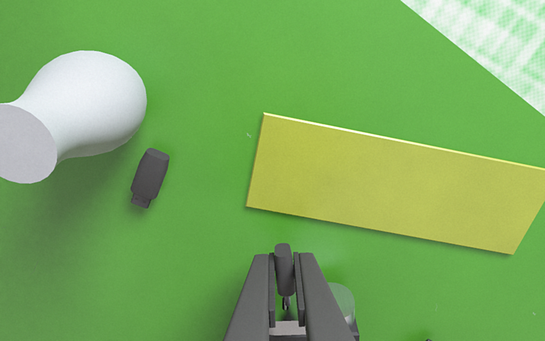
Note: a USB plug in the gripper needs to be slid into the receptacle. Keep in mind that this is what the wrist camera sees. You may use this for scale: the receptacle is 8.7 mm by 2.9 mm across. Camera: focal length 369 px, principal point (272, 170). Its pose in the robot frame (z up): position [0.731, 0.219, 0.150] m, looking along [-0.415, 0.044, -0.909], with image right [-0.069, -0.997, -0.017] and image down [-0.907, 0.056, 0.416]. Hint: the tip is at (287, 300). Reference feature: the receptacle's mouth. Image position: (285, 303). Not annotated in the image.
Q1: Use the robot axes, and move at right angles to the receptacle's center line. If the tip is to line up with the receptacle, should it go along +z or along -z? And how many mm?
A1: -z, 1.3 mm

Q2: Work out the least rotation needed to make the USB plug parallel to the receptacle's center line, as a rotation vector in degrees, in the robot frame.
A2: [0, -1, -2]

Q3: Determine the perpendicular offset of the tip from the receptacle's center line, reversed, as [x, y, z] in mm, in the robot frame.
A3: [0.0, 1.2, -1.3]

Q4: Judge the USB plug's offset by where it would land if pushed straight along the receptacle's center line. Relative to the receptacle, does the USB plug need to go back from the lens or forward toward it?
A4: Back from the lens, 1.4 mm.

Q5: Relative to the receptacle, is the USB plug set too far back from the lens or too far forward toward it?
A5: Too far forward toward the lens, 1.4 mm.

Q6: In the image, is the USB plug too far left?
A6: No

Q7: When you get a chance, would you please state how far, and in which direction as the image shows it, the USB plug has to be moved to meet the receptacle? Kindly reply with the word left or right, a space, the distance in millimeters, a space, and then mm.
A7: left 1.1 mm

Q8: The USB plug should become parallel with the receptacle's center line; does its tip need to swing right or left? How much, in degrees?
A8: Left, 2°

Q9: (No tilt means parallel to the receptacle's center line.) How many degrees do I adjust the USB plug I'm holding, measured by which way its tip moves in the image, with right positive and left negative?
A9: -2°

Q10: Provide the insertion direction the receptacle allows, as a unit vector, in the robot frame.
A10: [-1.00, 0.01, 0.00]

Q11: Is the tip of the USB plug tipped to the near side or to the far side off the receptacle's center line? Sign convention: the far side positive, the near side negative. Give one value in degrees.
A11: -1

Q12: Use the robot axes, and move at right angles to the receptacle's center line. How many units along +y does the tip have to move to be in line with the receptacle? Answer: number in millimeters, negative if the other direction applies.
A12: 1.2
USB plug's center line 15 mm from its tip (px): (284, 273)
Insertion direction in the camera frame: [0.06, 0.91, 0.41]
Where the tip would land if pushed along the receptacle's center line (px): (287, 305)
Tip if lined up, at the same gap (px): (284, 297)
